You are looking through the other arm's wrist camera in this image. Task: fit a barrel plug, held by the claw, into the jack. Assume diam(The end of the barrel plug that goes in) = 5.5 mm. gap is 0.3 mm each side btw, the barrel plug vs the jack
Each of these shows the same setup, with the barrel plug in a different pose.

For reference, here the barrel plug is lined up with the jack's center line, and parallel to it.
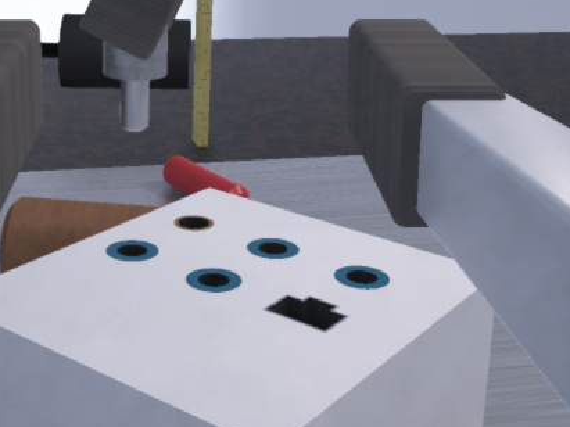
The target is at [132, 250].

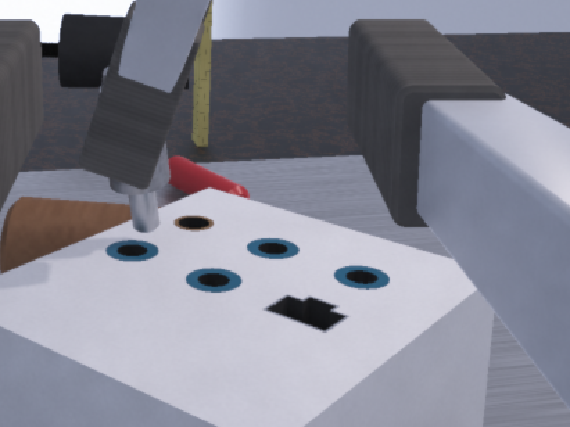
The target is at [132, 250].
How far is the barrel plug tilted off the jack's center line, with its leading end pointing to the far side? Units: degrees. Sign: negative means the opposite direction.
9
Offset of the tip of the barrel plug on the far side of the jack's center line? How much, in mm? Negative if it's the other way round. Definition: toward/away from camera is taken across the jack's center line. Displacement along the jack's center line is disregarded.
4.3
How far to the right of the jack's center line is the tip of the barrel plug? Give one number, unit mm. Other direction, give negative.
2.8

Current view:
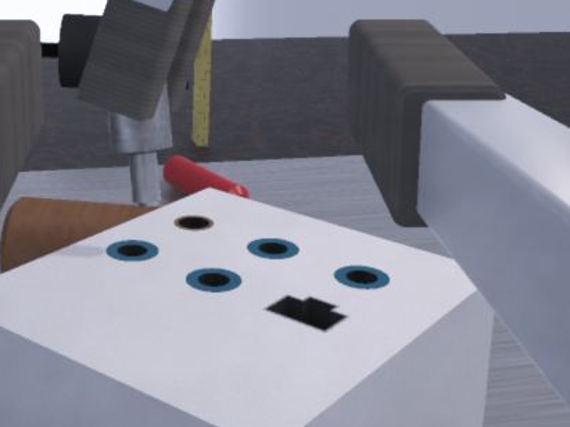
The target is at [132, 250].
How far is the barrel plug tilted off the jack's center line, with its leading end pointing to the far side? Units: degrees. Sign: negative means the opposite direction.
-14
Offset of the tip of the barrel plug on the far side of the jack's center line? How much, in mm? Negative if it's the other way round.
-0.5
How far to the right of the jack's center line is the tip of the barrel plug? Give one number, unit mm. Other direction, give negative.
2.8

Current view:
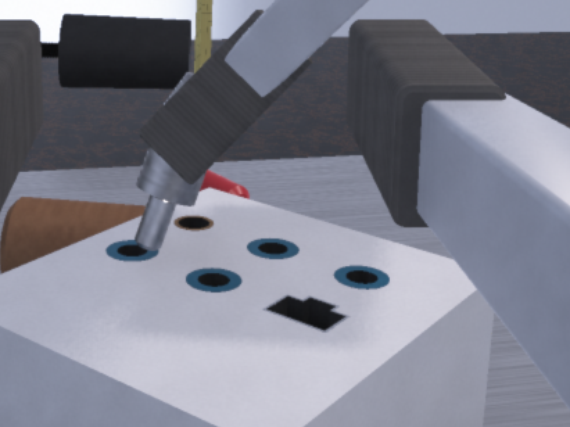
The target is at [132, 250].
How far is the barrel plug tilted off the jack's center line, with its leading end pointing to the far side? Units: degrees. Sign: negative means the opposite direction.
-8
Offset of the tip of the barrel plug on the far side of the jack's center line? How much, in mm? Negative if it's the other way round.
-3.7
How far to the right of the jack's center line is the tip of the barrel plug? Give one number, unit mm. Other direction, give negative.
2.7

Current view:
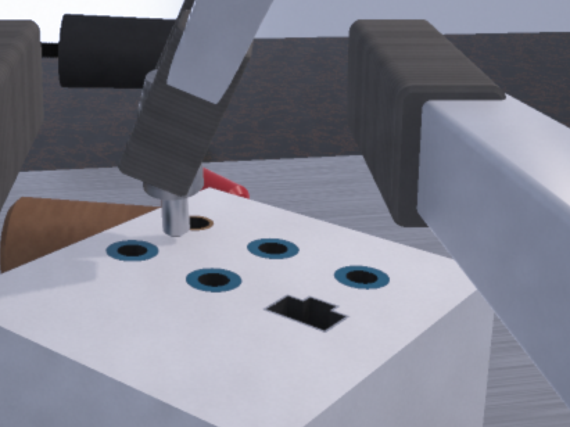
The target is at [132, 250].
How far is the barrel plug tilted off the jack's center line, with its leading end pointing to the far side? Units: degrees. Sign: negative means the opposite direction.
10
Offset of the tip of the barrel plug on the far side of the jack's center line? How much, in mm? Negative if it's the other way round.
5.8
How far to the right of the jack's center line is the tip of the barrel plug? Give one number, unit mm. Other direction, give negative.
8.8

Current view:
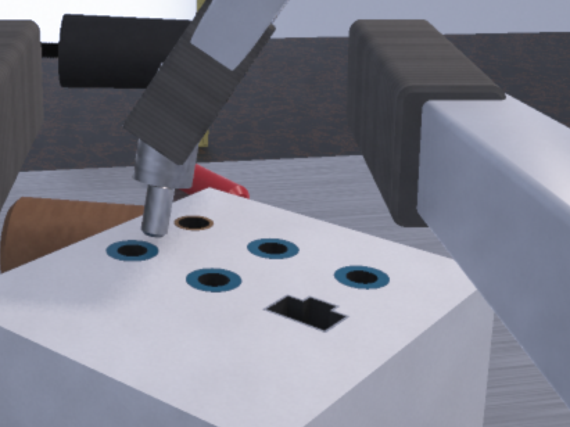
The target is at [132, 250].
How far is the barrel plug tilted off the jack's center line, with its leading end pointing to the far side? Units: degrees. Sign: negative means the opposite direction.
-10
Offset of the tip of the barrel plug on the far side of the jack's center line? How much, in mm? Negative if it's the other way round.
4.7
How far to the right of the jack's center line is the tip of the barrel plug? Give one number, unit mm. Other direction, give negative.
4.2

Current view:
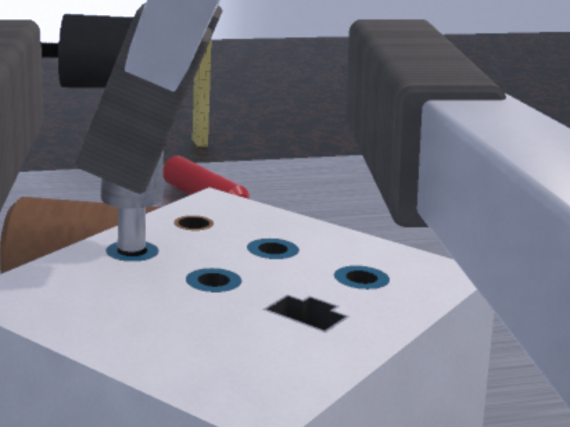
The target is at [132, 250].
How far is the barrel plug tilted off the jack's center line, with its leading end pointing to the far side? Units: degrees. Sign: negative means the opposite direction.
0
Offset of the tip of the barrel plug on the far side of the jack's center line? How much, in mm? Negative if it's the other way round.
0.1
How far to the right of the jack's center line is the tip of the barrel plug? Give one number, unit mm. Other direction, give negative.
-0.2

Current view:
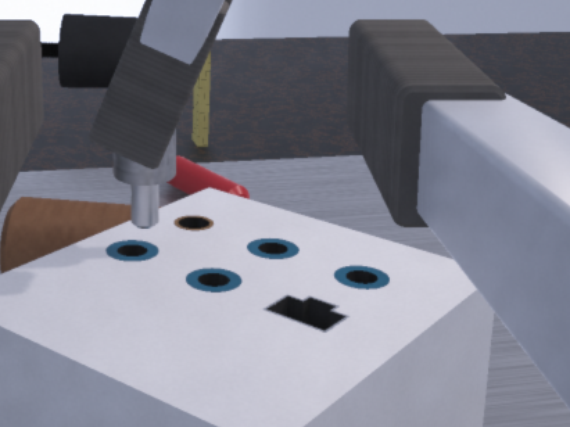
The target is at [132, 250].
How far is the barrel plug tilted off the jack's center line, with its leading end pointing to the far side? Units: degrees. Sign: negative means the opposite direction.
5
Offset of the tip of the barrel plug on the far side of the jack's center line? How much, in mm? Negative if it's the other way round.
-0.5
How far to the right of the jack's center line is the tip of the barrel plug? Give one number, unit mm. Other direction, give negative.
2.4
